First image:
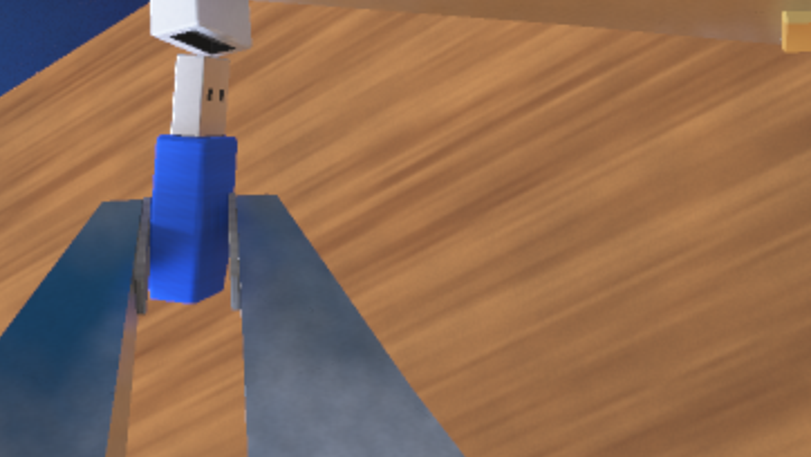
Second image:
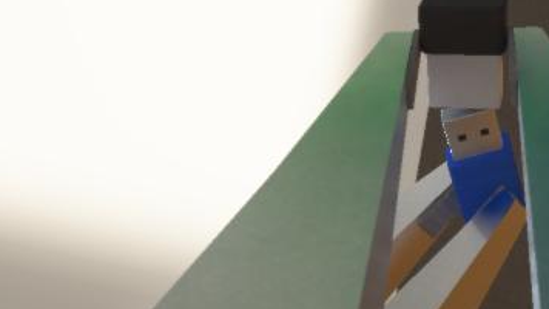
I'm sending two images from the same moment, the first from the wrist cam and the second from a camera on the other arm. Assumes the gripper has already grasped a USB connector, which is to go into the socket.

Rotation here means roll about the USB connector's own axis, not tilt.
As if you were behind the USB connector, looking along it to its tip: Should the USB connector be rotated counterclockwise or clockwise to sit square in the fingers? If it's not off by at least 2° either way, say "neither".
clockwise
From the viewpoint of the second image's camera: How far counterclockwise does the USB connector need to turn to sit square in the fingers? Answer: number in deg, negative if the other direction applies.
18.6
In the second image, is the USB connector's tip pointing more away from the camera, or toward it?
toward
